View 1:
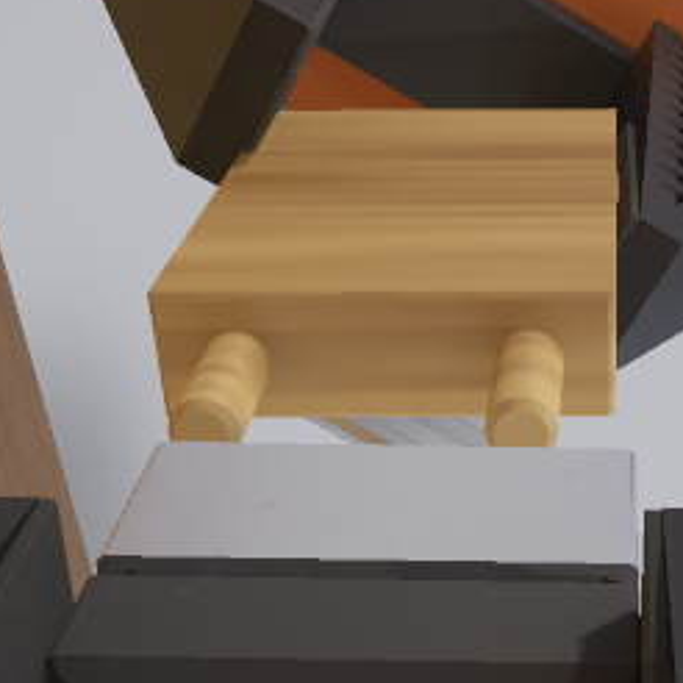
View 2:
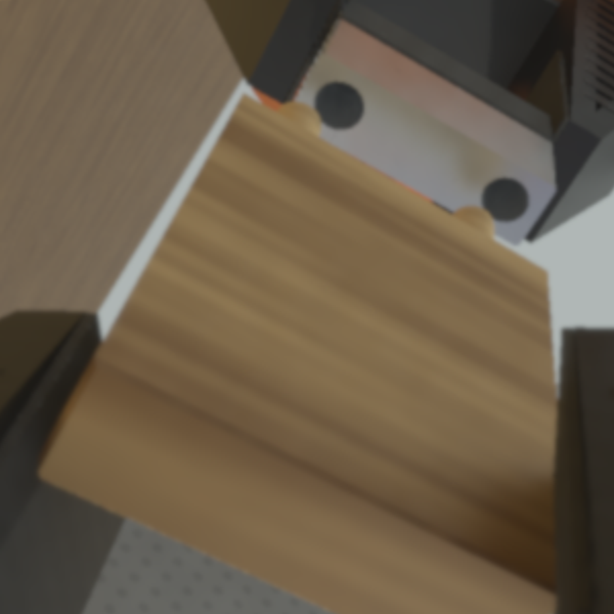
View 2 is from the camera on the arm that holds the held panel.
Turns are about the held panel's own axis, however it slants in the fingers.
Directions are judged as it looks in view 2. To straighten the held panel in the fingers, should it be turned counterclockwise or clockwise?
Counterclockwise
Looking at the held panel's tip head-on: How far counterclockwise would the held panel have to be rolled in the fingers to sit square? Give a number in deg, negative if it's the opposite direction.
-31
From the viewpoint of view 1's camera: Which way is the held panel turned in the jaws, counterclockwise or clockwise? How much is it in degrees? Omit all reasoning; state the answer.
Counterclockwise, 31 degrees
